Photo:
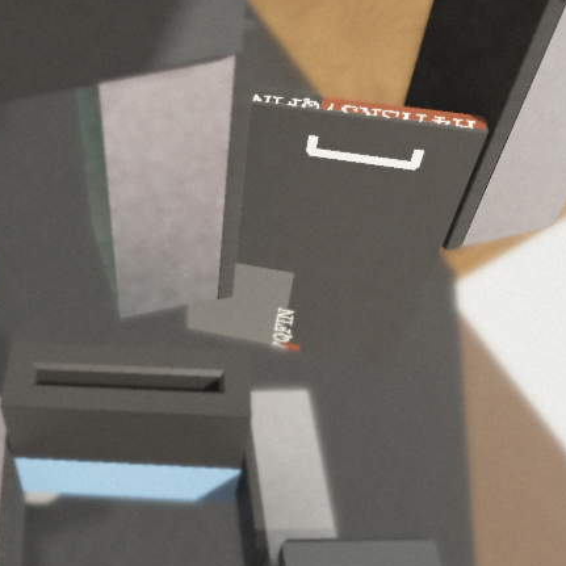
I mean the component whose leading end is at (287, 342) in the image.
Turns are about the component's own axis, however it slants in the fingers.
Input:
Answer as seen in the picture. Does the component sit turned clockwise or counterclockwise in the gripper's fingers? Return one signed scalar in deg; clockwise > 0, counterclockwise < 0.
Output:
30
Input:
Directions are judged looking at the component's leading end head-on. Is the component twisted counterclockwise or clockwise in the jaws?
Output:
Counterclockwise
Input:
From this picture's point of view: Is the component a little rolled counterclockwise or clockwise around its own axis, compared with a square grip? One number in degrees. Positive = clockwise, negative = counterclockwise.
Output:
30
